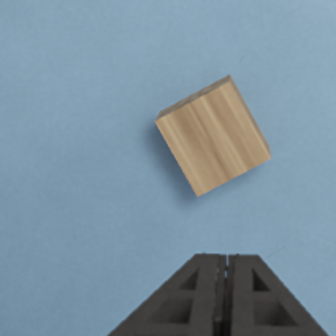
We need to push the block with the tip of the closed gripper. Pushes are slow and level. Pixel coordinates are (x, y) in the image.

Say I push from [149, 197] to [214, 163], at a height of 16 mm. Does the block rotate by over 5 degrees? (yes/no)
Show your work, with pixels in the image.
In the image, it goes mostly right.
The center of mass is at [214, 134].
The push's line passes below the center of mass.
Pushing right, below the center of mass, turns it counterclockwise.
Answer: yes
